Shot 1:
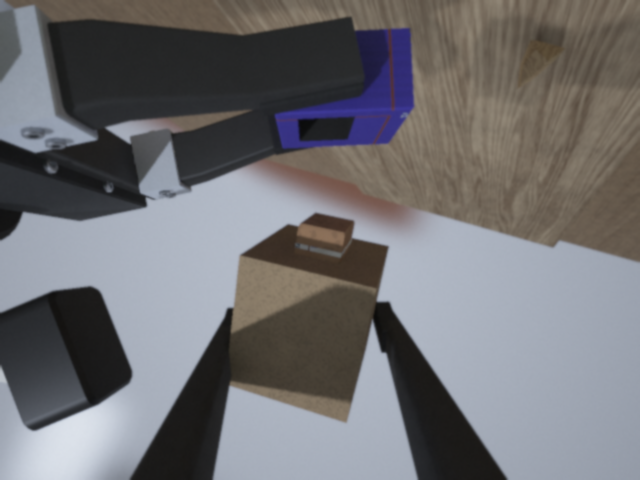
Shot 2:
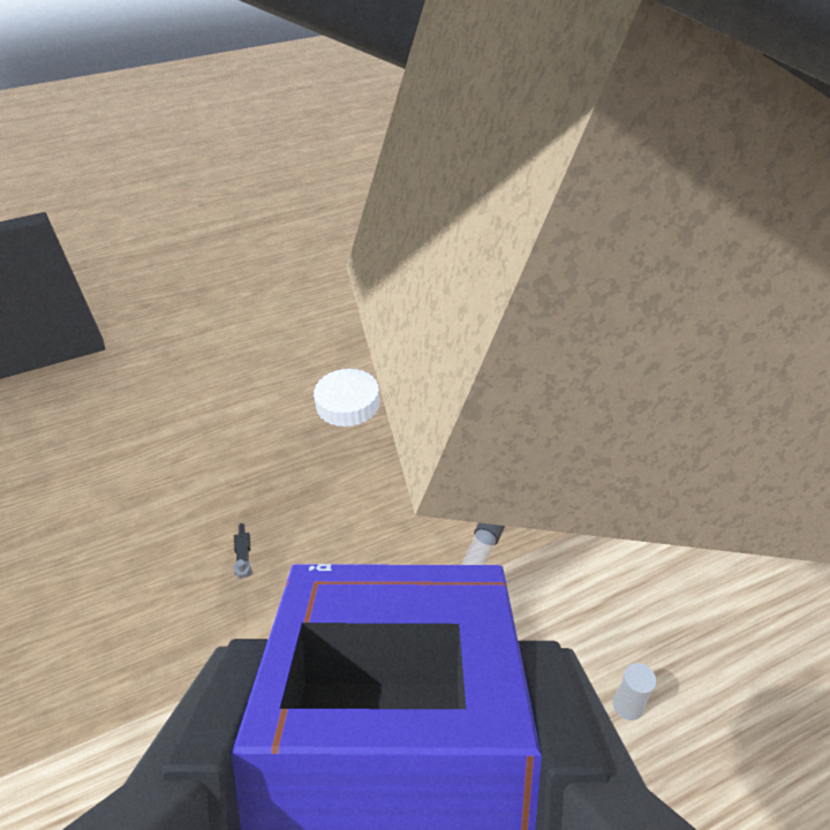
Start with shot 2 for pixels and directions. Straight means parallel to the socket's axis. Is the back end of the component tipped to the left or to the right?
right
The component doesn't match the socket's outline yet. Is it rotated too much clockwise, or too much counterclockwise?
It's rotated too much counterclockwise.
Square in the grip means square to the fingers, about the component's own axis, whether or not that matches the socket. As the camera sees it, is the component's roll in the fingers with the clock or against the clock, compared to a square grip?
against the clock
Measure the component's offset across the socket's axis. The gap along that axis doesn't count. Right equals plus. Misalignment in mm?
21.9 mm
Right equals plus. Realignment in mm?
-21.9 mm
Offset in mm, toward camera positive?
-2.7 mm
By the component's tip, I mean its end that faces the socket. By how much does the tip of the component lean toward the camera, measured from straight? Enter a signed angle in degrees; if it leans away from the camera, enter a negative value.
-10.3°
